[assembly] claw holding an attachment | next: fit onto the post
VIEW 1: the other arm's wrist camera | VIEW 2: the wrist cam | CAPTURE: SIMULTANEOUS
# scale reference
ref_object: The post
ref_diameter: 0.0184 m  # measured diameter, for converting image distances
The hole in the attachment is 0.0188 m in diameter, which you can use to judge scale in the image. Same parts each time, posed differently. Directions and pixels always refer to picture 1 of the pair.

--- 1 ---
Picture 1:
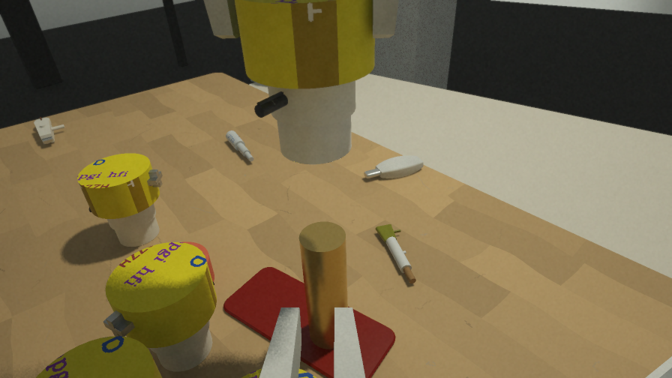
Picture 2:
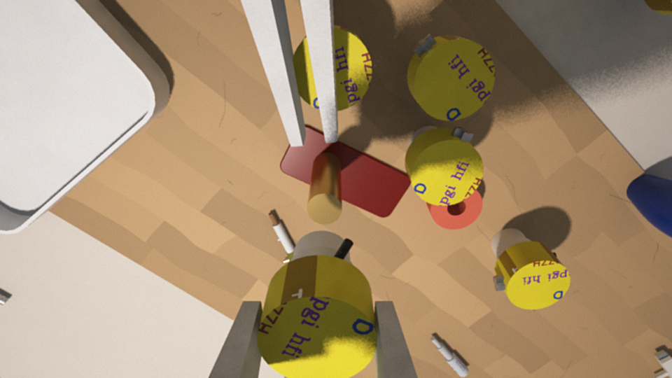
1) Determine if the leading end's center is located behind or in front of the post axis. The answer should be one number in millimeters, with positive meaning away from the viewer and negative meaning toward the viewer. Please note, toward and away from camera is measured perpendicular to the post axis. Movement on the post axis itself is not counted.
0.0

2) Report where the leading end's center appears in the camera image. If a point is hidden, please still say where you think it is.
(316, 146)

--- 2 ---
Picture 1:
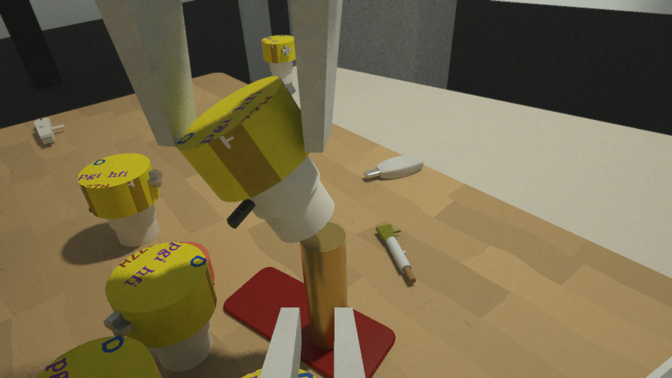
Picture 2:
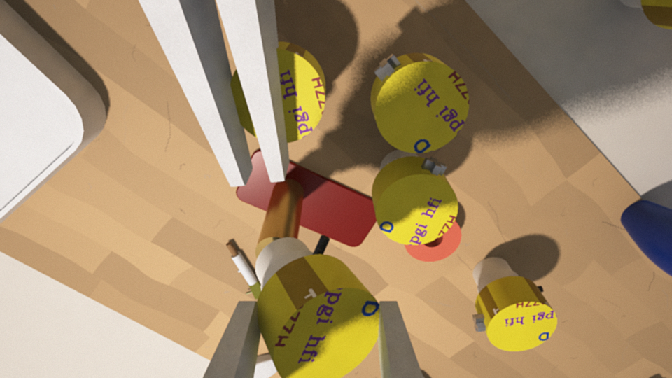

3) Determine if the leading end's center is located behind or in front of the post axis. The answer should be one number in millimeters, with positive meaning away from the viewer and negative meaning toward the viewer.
-2.6

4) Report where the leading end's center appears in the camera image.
(306, 218)

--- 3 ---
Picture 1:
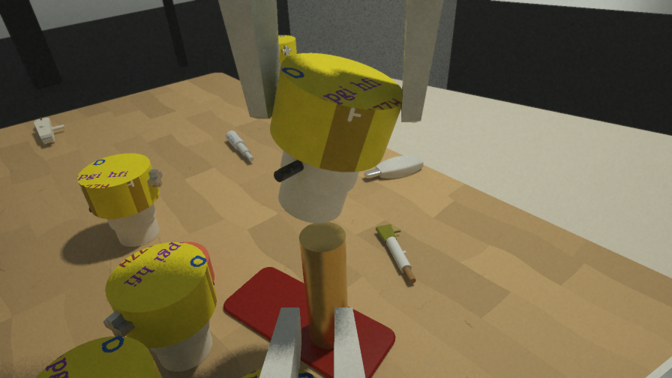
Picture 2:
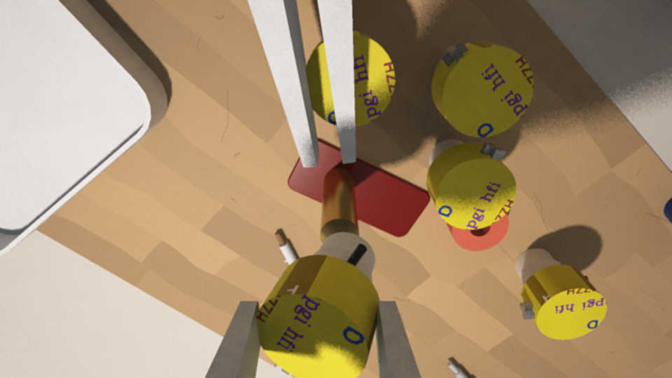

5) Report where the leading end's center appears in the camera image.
(310, 201)

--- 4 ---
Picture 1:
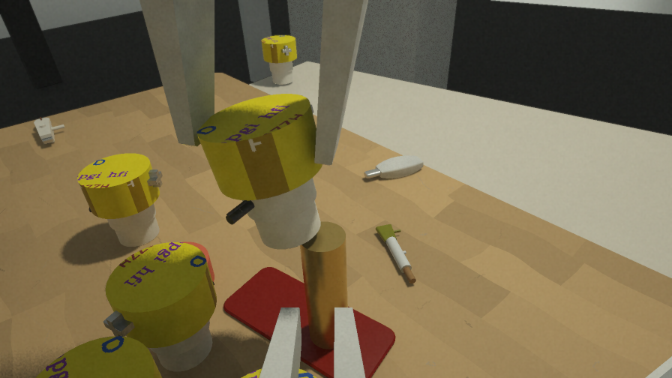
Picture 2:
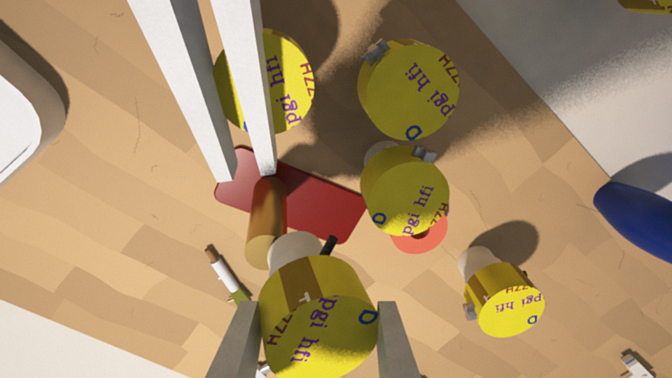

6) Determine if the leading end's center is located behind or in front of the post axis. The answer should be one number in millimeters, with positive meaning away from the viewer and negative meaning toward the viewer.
3.5

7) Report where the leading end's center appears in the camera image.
(291, 229)
